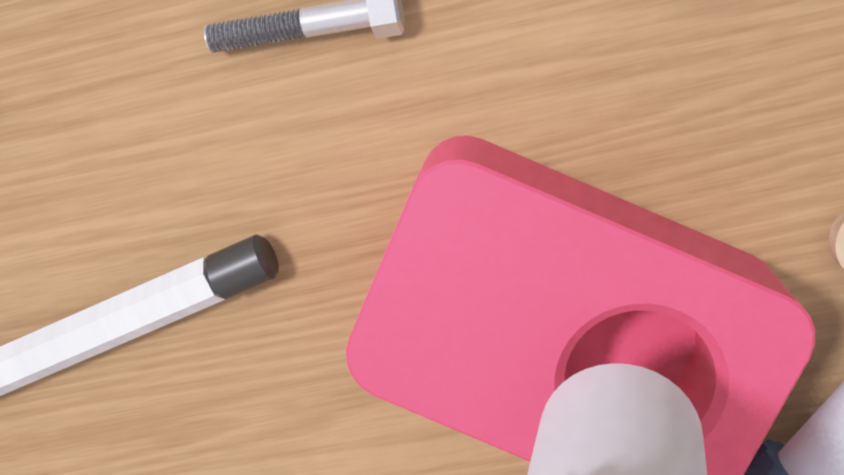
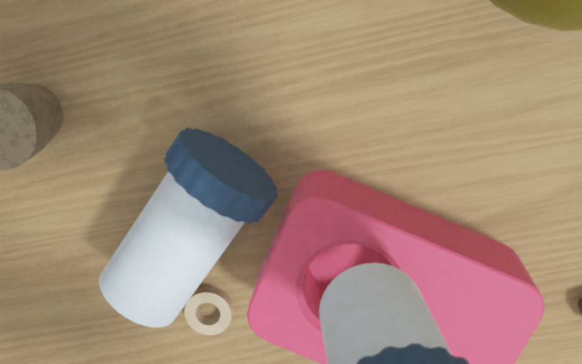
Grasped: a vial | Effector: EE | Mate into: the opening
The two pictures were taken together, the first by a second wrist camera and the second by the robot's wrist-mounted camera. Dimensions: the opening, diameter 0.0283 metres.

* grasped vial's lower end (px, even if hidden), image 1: (620, 436)
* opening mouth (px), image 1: (640, 385)
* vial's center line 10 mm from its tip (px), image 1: (618, 463)
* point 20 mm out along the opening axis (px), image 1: (655, 432)
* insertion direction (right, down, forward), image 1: [0.09, -0.26, 0.96]
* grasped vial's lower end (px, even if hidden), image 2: (370, 309)
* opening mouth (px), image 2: (350, 291)
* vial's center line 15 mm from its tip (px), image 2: (380, 338)
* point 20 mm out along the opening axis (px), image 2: (350, 326)
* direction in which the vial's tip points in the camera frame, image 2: [-0.04, -0.29, 0.96]
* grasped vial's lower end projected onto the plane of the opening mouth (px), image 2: (369, 283)
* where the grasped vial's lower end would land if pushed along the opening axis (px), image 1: (611, 398)
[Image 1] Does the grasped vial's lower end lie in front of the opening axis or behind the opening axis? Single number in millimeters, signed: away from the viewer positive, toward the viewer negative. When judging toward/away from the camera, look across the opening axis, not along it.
+1.3
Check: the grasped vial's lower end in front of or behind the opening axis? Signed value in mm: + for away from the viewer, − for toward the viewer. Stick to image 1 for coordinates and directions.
+1.3
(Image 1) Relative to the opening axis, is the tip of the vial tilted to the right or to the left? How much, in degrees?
7 degrees right
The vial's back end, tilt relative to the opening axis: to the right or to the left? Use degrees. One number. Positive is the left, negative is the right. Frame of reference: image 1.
+7
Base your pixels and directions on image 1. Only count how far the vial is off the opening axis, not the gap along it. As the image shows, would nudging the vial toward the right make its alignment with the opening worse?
No
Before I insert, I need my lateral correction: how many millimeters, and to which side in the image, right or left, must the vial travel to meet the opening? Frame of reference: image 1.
5.9 mm, right
